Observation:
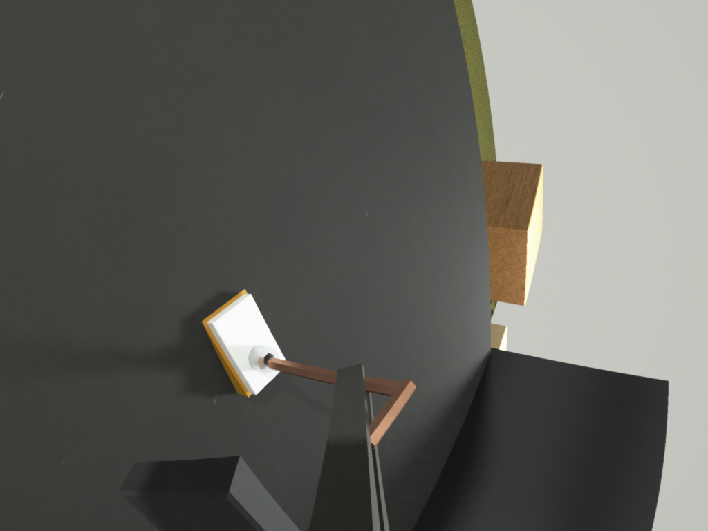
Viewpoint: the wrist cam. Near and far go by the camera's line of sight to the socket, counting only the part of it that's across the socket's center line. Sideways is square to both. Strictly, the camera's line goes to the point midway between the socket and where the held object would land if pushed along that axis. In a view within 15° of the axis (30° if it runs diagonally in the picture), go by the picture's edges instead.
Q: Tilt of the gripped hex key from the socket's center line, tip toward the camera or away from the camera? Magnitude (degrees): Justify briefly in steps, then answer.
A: Tip at (271, 363)
50 mm back along its center line: (344, 379)
If it were straight, that would be at (343, 378)
The difference has a component of 0.9 px away from the camera
At about 1.46 px/mm, that's 0.9 / 1.46 = 0.6 mm
Its rear end leans asin(0.6 / 50) = 1° that way, so its tip points toward the camera
Answer: Toward, 1°
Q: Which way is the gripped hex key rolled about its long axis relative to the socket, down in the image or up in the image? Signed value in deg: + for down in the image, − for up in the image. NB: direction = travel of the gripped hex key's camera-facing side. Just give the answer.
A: -3
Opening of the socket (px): (269, 360)
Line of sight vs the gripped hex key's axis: 40°
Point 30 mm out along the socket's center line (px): (308, 368)
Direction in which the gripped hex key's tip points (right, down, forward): [-0.78, 0.04, 0.62]
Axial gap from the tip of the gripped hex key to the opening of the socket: 1.3 mm
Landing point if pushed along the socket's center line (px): (270, 362)
